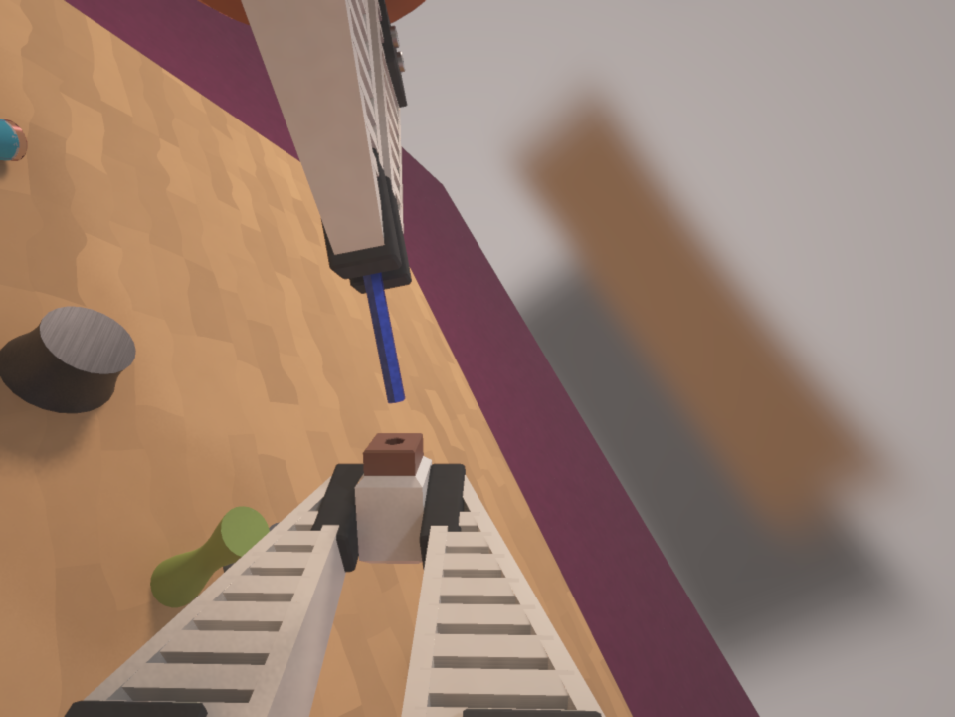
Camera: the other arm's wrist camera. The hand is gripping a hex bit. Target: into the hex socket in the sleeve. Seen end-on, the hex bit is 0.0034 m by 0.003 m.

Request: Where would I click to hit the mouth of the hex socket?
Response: (394, 441)
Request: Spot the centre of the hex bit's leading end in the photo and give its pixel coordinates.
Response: (396, 402)
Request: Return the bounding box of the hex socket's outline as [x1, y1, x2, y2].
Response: [384, 437, 404, 444]
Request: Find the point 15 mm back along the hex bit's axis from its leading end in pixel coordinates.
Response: (381, 319)
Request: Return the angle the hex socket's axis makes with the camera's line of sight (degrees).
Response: 70.6
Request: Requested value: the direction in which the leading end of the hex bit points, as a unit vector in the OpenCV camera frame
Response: [0.18, 0.98, 0.05]
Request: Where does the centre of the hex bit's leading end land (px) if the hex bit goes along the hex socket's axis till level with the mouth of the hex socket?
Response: (399, 460)
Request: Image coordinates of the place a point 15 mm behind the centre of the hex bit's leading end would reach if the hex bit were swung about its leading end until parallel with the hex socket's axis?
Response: (393, 318)
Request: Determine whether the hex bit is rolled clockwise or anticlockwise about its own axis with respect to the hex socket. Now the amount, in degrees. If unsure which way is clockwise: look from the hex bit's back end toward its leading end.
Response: 3.1 deg anticlockwise
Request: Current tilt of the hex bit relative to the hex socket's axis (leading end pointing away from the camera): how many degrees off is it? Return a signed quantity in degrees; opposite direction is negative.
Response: -8.7
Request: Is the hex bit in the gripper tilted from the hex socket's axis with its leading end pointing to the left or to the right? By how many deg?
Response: 8.2 deg right
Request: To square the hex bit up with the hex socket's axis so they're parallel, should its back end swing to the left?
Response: No
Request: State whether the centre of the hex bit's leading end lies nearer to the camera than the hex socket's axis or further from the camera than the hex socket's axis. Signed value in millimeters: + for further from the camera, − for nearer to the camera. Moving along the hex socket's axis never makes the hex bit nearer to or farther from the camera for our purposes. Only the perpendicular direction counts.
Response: -11
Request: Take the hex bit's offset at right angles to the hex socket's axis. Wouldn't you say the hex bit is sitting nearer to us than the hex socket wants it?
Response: Yes
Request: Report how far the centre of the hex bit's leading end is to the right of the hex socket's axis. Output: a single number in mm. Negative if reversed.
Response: 1
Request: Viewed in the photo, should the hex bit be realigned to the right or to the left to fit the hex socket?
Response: Left
